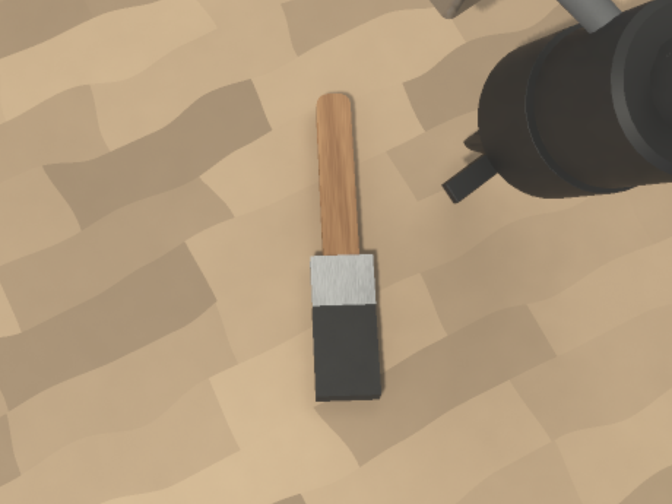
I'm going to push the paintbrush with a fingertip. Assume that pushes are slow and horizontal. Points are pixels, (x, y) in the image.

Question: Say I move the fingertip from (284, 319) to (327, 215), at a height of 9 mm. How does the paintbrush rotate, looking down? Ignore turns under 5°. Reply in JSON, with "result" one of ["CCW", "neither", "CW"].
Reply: {"result": "neither"}
